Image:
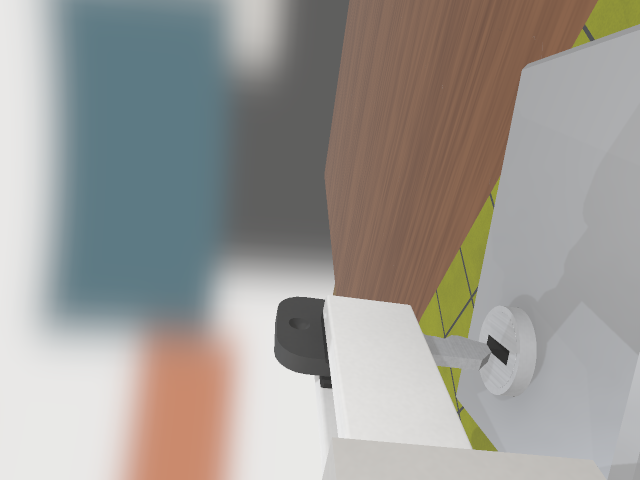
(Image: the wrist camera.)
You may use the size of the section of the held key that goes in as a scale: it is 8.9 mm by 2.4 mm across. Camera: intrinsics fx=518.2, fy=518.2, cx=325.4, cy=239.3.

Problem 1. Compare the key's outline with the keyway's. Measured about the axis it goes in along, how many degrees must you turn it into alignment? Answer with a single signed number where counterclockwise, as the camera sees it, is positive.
+14 degrees
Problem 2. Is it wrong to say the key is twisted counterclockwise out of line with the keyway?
Yes
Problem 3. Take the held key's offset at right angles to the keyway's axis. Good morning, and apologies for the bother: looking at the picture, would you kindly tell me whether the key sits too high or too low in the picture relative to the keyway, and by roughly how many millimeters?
Too low, by 1 mm
